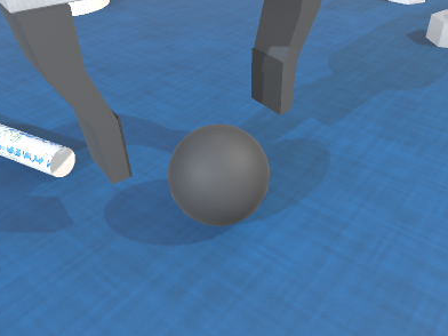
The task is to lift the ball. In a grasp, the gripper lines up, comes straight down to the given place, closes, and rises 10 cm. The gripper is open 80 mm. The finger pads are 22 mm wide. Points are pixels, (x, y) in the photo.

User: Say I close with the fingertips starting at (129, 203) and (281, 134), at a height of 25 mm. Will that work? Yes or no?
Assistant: Yes
